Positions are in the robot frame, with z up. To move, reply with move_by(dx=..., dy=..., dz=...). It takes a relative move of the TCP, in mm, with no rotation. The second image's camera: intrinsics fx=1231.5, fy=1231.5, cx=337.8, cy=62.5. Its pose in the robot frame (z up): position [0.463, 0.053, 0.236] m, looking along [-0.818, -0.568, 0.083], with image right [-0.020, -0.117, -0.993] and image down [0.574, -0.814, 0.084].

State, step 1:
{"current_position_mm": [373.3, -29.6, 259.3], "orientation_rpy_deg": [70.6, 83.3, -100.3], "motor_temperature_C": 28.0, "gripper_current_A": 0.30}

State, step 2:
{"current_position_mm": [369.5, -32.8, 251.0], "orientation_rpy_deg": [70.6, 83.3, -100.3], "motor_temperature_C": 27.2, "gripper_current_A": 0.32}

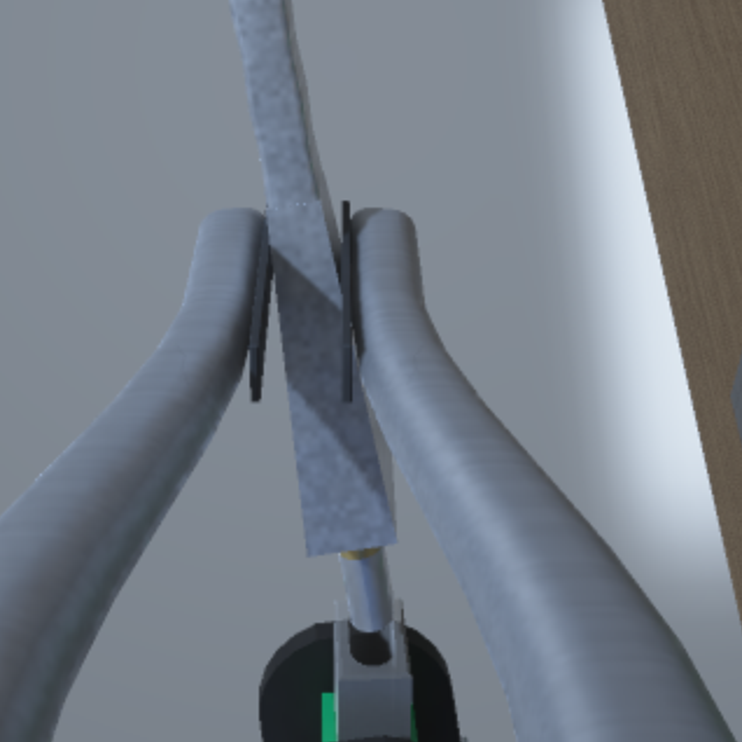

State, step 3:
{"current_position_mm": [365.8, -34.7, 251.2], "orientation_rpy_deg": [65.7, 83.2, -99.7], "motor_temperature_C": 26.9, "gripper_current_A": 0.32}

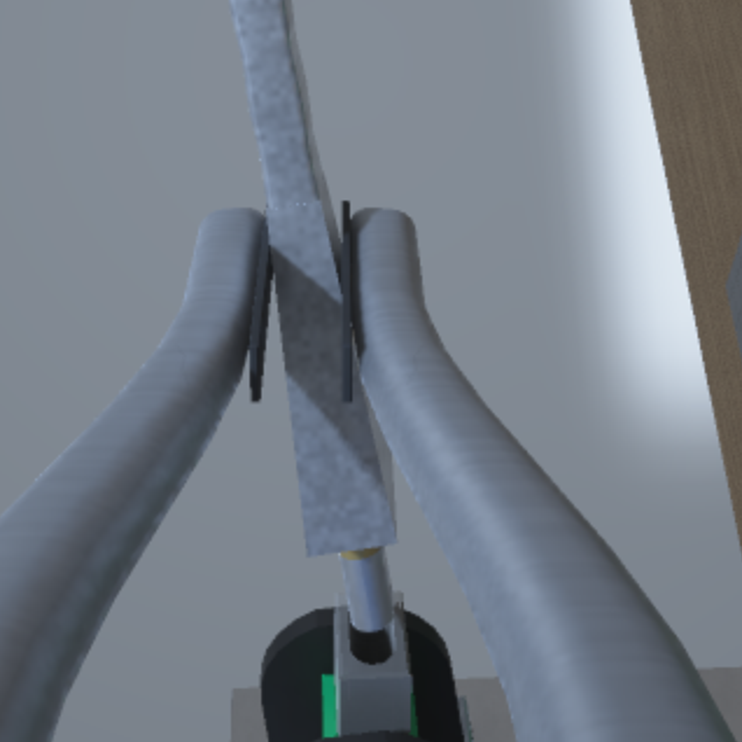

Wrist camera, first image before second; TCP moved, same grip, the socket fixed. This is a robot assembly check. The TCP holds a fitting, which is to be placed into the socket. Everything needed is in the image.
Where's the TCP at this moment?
[365.8, -34.7, 251.2]
